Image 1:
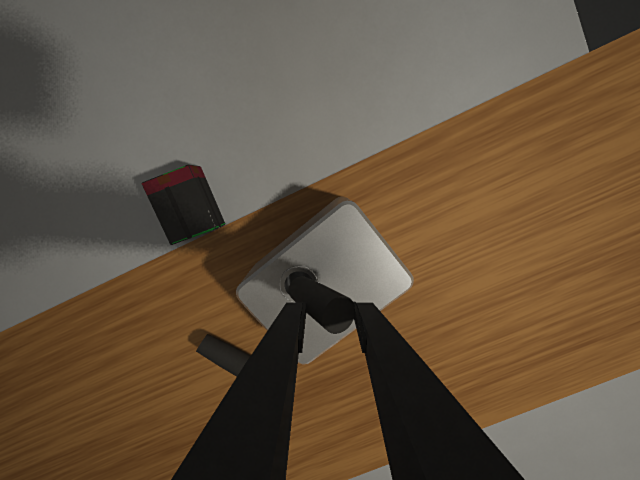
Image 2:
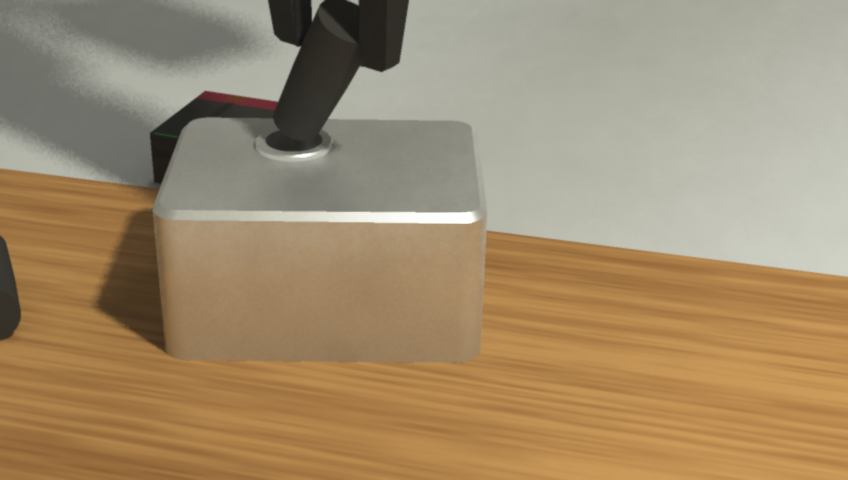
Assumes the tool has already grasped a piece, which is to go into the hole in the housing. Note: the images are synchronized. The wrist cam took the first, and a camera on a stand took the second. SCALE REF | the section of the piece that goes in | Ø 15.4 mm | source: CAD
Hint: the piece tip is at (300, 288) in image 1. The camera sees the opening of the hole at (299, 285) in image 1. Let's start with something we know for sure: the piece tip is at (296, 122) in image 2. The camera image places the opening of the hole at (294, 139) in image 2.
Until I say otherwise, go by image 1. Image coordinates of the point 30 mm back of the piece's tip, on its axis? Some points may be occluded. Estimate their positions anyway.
(330, 308)

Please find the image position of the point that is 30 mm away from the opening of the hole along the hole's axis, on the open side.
(294, 308)

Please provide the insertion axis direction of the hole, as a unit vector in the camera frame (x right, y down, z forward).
[0.00, -0.20, 0.98]

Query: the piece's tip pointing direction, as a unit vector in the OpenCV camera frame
[-0.49, -0.15, 0.86]

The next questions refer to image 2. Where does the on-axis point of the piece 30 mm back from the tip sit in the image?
(337, 42)

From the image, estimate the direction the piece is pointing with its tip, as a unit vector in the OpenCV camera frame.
[-0.41, 0.62, 0.66]

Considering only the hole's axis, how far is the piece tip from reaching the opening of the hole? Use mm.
5.3 mm

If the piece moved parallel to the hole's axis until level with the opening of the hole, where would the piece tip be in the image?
(296, 140)

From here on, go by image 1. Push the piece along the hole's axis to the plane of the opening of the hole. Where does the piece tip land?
(300, 285)

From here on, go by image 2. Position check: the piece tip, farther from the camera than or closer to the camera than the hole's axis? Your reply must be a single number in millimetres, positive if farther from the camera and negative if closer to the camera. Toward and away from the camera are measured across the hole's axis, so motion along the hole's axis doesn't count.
-0.7

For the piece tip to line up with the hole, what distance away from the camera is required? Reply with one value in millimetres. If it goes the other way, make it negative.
0.7

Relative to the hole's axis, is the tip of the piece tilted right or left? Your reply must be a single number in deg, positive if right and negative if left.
-22

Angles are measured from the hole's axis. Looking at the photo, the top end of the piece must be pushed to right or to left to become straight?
left

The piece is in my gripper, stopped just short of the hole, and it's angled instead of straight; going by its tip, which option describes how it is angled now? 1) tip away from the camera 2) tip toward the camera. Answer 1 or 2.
1

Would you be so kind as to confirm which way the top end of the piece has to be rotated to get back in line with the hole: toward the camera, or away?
Away

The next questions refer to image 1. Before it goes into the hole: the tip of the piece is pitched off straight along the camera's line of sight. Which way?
Away from the lens

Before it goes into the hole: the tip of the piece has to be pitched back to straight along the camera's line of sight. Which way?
Toward the lens

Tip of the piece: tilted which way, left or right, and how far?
28° to the left

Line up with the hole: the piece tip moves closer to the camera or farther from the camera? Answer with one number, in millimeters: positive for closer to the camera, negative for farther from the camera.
-0.2
